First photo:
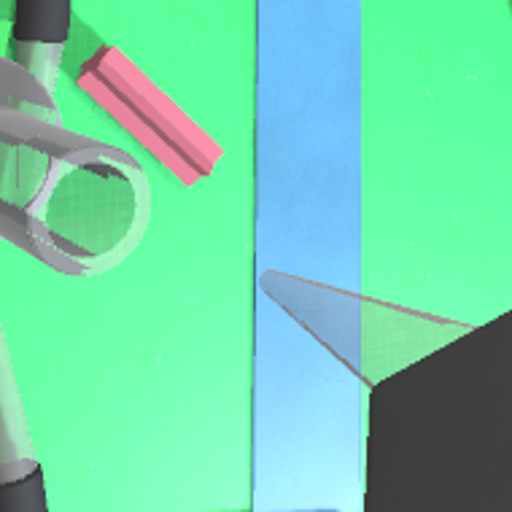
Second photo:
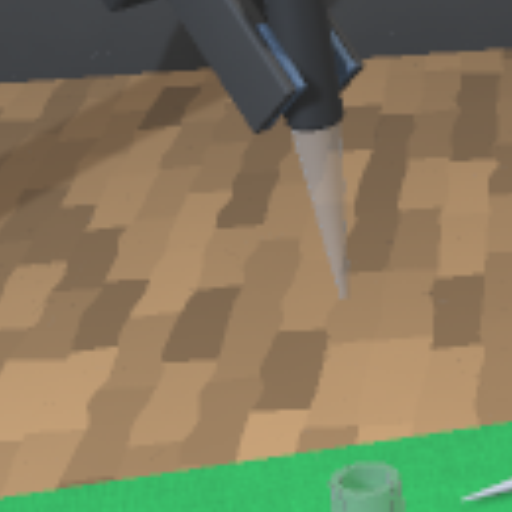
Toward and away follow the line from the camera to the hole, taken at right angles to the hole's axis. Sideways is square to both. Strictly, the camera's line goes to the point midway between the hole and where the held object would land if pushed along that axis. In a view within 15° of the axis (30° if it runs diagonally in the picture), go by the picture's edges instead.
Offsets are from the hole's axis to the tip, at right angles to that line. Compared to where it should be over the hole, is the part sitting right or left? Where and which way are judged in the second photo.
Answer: right

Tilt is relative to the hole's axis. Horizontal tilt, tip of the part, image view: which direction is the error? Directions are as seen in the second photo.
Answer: Right

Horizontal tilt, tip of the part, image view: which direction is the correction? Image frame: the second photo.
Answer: Left

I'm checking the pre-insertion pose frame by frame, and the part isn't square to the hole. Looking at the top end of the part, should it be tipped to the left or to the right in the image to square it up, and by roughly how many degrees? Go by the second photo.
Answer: To the right, about 2°

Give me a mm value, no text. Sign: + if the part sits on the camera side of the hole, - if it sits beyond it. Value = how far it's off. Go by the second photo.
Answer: 1
